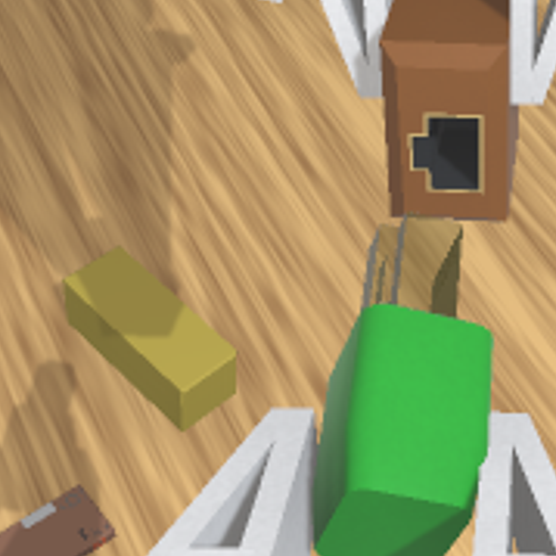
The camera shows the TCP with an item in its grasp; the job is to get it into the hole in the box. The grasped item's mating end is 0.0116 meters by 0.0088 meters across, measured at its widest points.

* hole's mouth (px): (454, 153)
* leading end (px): (420, 245)
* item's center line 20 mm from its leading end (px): (405, 396)
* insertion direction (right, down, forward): [0.06, -0.54, 0.84]
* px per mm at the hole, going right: 7.4
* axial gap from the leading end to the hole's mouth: 2.63 cm
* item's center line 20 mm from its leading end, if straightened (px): (394, 368)
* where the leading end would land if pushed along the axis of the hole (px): (446, 121)
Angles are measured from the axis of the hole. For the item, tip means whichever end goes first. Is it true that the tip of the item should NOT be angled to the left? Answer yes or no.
yes
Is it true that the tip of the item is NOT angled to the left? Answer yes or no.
no
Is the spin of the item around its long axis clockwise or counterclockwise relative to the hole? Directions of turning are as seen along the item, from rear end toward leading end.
clockwise
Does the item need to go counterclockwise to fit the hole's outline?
Yes
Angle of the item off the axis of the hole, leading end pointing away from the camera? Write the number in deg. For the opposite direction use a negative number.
-12.6
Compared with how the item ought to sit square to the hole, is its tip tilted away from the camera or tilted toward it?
Toward it
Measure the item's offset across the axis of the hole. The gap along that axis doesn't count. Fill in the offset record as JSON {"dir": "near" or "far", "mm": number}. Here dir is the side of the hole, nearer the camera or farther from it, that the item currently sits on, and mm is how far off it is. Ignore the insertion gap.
{"dir": "near", "mm": 5.0}
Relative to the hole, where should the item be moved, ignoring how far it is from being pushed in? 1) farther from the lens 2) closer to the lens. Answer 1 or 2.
1
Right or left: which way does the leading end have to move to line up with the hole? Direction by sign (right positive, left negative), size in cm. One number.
0.19
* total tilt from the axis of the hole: 13.5 degrees
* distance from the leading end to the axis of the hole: 0.53 cm
